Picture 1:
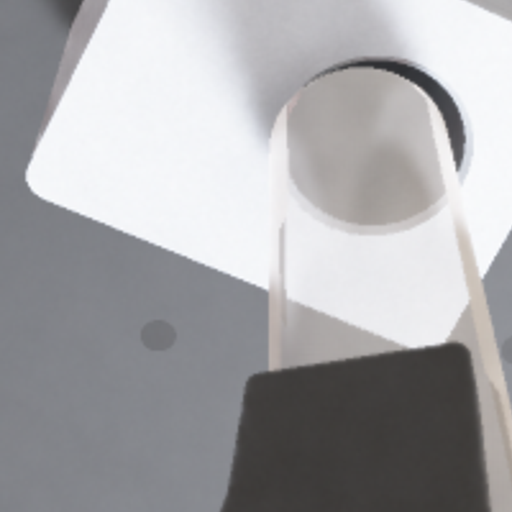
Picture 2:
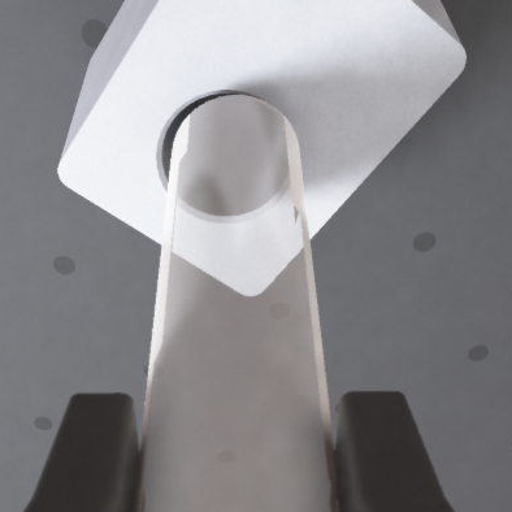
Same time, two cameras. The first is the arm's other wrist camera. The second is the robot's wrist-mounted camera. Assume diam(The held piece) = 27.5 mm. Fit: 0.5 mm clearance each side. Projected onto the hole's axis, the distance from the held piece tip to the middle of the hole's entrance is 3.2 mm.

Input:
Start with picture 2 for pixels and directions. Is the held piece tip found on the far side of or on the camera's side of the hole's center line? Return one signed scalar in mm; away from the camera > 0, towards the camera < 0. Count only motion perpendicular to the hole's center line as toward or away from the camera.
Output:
-2
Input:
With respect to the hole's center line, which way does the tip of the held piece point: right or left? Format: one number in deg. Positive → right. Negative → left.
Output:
0
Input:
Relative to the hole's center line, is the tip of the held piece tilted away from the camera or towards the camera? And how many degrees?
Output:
0°
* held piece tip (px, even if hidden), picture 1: (358, 147)
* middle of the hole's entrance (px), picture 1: (375, 147)
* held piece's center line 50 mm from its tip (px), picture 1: (378, 324)
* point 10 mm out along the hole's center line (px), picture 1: (379, 176)
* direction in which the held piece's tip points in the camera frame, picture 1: [-0.08, -0.30, 0.95]
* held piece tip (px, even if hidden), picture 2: (235, 157)
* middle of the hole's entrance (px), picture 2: (226, 160)
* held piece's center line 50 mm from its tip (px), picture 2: (236, 292)
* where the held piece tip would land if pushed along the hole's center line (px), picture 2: (235, 150)
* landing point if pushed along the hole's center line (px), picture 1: (357, 138)
